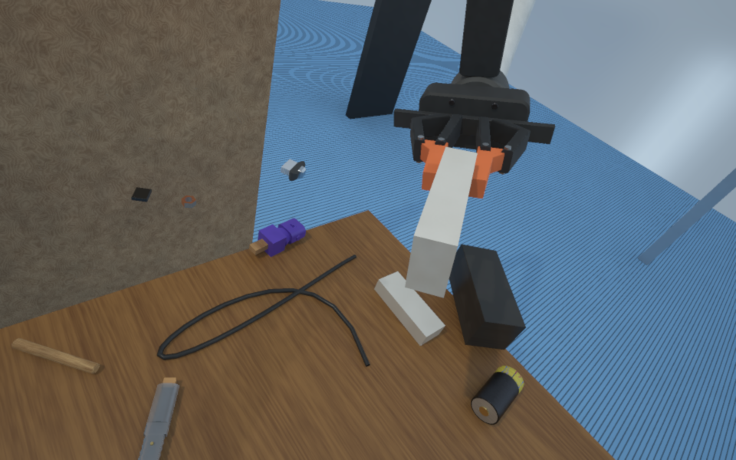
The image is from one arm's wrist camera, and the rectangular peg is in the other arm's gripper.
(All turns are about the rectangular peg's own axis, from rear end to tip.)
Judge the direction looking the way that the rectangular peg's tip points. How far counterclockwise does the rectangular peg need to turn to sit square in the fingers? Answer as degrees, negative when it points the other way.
-4
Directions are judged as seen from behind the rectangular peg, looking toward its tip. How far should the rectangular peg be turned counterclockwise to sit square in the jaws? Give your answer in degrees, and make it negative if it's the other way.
-4
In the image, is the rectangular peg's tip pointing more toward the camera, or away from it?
toward
